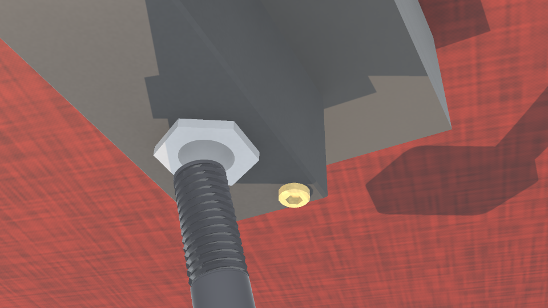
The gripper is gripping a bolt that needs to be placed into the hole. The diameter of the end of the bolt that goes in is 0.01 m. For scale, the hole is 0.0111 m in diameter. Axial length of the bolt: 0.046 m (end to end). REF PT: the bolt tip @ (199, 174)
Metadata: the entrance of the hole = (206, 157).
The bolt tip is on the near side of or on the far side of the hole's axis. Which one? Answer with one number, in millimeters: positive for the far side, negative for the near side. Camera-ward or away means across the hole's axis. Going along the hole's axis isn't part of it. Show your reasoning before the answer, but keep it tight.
Leading end at (199, 174), hole at (206, 157)
Gap along the axis ≈ 8.1 mm
Pushed straight in, it lands at (202, 140)
Its miss has a component of 16.6 px to the near side
Scale that way ≈ 3.23 px/mm
Offset = 16.6 / 3.23 = 5.1 mm
Answer: -5.1
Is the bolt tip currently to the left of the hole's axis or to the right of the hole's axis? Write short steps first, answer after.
Leading end at (199, 174), hole at (206, 157)
Gap along the axis ≈ 8.1 mm
Pushed straight in, it lands at (202, 140)
Its miss has a component of 5.3 px left
Scale that way ≈ 5.21 px/mm
Offset = 5.3 / 5.21 = 1.0 mm
Answer: Left
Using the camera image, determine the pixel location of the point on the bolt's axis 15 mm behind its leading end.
(212, 245)
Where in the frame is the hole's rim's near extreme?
(208, 139)
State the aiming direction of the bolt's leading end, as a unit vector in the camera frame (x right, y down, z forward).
[-0.21, -0.77, 0.60]
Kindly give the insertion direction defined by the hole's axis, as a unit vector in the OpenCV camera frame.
[0.02, -0.78, 0.62]
